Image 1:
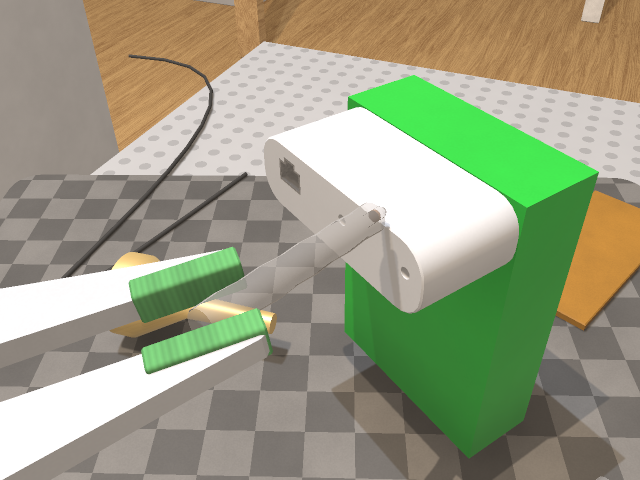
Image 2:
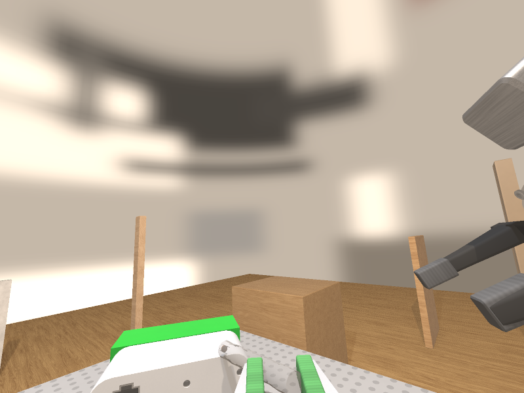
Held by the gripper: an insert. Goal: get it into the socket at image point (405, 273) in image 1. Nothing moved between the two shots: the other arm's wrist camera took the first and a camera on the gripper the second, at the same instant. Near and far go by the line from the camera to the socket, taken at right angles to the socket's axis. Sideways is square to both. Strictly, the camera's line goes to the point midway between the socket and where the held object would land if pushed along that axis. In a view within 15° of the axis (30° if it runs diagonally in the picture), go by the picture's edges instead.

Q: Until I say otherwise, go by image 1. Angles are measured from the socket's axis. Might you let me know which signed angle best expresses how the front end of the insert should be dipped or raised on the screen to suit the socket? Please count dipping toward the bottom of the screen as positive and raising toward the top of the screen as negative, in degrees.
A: +7°

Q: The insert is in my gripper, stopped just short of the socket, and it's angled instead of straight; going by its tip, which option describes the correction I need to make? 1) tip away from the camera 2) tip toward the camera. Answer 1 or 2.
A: 2

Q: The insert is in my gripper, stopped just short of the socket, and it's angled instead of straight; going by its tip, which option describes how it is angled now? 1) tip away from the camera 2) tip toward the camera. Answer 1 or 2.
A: 1

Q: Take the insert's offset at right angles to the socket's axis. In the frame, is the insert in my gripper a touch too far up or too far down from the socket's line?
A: up
